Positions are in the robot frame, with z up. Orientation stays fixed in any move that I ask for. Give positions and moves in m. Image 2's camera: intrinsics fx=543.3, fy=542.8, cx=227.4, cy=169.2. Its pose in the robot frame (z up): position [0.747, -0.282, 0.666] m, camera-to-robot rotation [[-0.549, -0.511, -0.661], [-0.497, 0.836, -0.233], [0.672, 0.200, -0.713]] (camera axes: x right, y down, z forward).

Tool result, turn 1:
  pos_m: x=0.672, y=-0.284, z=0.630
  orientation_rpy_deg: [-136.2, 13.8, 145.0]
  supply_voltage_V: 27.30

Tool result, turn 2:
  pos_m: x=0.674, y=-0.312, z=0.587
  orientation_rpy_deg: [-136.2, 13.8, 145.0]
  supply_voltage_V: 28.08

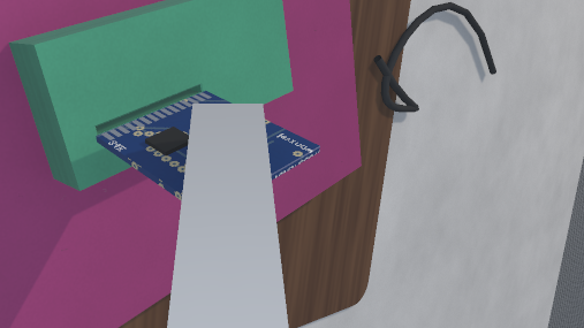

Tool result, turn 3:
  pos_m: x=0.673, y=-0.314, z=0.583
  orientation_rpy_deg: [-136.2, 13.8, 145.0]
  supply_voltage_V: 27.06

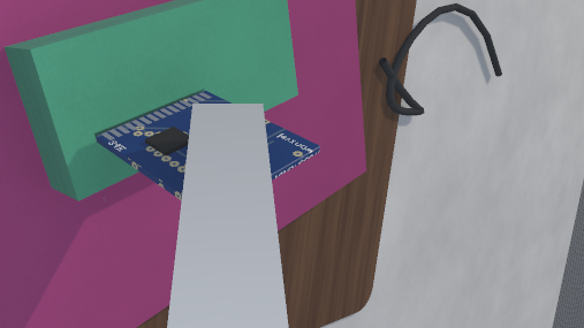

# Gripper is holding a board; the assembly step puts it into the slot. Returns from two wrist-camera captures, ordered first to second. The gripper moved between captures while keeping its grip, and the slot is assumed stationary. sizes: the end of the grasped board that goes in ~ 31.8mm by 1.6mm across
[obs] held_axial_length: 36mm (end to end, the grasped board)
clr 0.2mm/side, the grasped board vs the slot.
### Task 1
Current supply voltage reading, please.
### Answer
27.06 V
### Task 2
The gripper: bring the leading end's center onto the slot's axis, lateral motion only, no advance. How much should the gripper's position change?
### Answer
x=-0.002, y=-0.001, z=0.000
